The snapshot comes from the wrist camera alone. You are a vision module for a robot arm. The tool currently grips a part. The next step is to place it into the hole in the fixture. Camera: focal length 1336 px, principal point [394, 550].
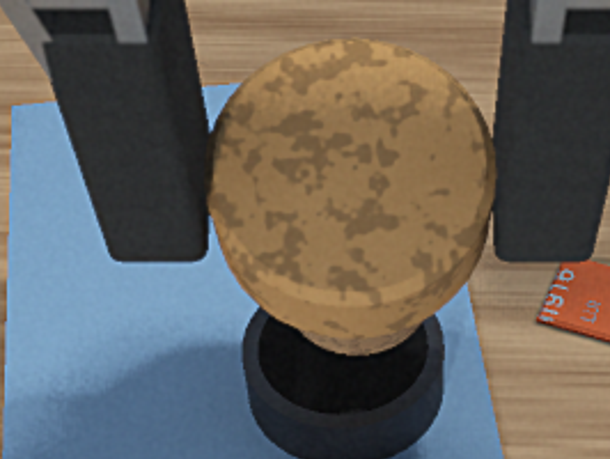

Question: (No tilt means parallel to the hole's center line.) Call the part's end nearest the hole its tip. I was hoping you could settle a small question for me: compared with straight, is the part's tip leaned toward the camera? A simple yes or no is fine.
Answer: No
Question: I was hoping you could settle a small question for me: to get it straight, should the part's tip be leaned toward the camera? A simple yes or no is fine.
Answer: Yes
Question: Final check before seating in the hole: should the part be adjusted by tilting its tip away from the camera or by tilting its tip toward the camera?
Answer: It should be adjusted by tilting its tip 19° toward the camera.
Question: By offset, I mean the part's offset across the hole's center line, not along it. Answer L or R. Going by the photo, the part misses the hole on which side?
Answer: R
